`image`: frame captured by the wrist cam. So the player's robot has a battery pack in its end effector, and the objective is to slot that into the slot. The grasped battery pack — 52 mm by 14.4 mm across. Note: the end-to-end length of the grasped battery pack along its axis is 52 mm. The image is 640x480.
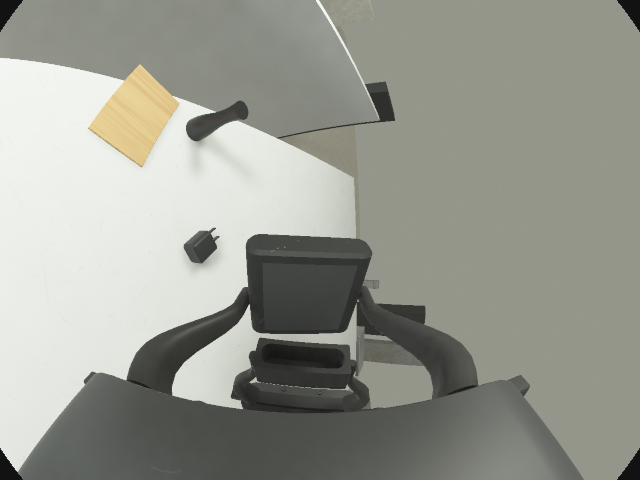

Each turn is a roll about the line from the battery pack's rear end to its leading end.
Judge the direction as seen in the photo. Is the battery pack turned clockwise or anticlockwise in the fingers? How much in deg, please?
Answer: 6 degrees anticlockwise
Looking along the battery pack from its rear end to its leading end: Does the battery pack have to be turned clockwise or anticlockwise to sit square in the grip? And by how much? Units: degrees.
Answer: 6 degrees clockwise
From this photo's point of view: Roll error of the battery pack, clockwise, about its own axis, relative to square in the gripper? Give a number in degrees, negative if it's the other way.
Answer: -6
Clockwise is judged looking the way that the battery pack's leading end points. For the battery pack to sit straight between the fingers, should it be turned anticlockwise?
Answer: no
